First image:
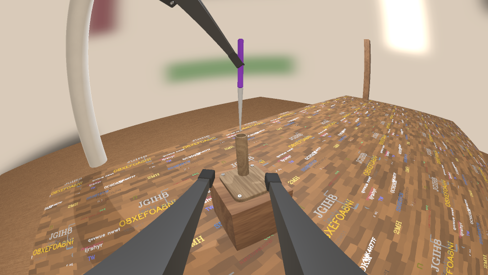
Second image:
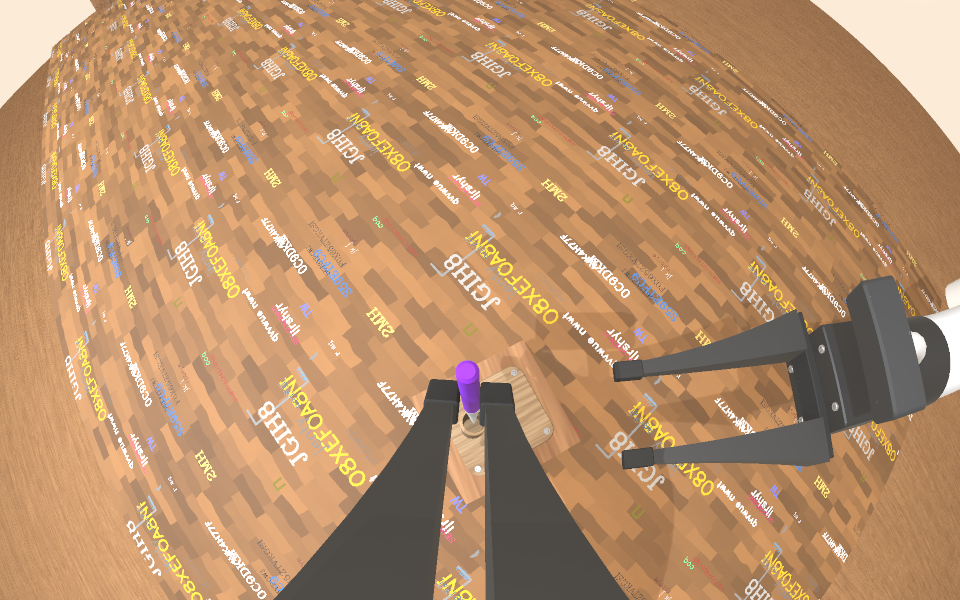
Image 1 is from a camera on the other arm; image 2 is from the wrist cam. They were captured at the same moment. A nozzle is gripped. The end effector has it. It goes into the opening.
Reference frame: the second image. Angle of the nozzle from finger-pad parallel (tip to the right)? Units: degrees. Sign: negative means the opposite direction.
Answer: 2
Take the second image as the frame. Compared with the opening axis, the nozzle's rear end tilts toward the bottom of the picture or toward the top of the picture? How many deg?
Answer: up, 3°
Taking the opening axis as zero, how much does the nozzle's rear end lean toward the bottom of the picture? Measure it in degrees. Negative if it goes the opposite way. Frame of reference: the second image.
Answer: -3
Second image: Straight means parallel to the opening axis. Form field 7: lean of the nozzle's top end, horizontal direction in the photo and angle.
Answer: Left, 2°
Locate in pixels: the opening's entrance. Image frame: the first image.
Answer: [241, 135]
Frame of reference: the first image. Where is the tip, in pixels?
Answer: [240, 131]
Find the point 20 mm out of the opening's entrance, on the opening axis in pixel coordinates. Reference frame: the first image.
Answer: [240, 118]
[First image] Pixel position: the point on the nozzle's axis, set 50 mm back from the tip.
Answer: [240, 86]
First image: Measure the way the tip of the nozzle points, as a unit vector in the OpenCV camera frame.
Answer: [-0.01, 0.94, 0.34]
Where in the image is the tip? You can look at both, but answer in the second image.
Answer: [474, 422]
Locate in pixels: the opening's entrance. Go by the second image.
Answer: [473, 421]
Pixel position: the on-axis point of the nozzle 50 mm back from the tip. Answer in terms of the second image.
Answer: [471, 405]
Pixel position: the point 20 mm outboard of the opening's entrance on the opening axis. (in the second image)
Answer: [474, 418]
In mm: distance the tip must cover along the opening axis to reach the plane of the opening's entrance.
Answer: 5 mm
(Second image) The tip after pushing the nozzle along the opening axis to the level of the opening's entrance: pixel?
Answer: [473, 422]
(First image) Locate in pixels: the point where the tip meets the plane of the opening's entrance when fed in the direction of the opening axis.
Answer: [240, 135]
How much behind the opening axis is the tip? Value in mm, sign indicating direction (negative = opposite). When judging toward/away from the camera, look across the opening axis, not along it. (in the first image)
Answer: 0
